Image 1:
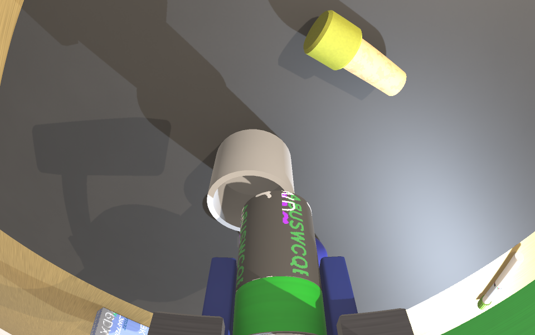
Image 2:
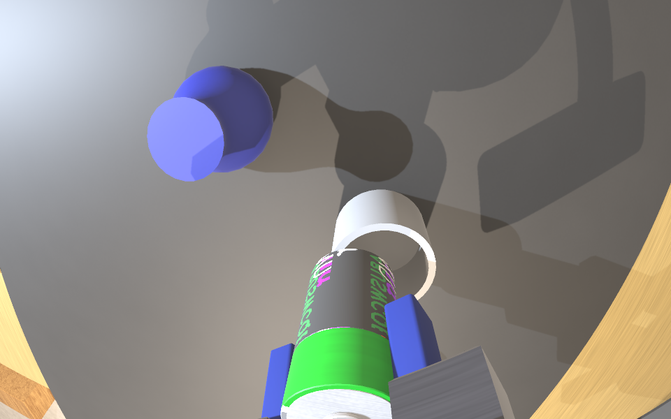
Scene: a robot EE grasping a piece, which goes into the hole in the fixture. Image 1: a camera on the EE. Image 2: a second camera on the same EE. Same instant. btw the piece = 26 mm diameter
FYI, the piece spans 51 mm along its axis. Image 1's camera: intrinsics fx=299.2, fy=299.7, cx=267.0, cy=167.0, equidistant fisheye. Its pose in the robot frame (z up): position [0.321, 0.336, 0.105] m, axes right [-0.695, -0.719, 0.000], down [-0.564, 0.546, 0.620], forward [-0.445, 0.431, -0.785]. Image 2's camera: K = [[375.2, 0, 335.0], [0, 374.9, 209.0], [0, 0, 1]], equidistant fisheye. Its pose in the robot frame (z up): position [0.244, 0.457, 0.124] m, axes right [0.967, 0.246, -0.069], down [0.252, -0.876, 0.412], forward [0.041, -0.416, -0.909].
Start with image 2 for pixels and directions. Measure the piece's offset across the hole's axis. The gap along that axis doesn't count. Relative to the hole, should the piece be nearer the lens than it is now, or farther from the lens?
Nearer

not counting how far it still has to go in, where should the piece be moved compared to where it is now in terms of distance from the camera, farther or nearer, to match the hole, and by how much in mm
nearer, 3 mm

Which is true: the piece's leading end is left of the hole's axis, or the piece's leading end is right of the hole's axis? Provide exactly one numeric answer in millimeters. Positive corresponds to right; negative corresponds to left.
-10
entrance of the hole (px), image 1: (250, 204)
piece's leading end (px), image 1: (276, 215)
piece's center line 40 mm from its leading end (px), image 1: (279, 316)
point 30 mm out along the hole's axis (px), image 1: (247, 273)
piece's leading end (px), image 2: (352, 284)
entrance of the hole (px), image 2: (382, 271)
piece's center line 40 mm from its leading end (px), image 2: (345, 387)
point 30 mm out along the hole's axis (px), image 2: (387, 338)
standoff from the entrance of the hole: 3 mm
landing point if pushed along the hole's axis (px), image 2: (352, 278)
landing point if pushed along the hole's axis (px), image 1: (276, 209)
